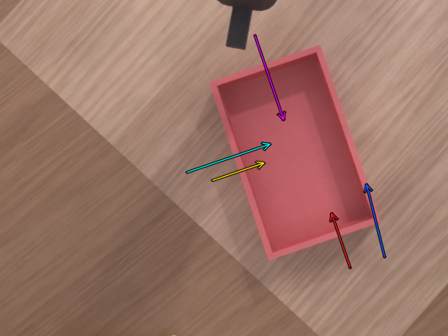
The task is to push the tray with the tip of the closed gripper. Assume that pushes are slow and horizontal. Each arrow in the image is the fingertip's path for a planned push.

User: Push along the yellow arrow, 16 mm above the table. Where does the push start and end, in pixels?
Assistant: From (212, 180) to (263, 162)

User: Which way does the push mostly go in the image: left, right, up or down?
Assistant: right

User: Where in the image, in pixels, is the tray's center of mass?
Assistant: (294, 152)

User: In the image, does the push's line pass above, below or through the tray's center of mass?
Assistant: Through it

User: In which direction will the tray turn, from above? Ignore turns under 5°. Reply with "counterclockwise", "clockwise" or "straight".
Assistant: straight
